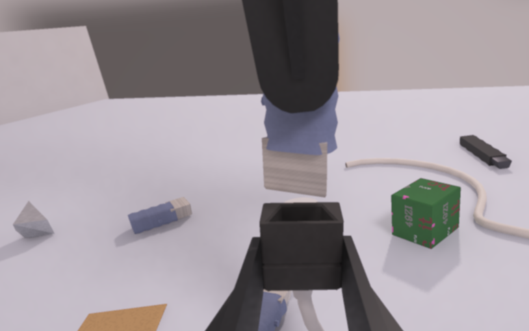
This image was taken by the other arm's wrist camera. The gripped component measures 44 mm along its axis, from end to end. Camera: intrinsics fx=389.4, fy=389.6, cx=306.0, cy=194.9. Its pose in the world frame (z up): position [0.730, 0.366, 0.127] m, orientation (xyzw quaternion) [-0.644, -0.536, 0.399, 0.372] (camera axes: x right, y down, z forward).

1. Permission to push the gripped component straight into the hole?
Not yet. Turn the gripped component 23 degrees counterclockwise, as seen from its tail end. Then push it straight in.
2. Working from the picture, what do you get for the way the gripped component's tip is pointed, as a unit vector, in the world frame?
[0.03, -0.11, -0.99]
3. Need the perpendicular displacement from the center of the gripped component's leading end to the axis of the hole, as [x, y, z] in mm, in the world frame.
[0.0, -0.1, 0.0]
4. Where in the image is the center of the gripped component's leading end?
(301, 187)
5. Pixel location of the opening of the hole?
(301, 212)
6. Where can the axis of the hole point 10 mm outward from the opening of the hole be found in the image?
(301, 180)
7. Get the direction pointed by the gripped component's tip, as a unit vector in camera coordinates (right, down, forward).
[0.01, 0.93, 0.37]
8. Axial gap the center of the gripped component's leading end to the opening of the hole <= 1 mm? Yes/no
no
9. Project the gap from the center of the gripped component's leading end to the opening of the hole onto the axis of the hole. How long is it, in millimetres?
7.9 mm
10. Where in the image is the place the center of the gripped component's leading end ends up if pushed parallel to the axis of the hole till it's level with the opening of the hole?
(301, 212)
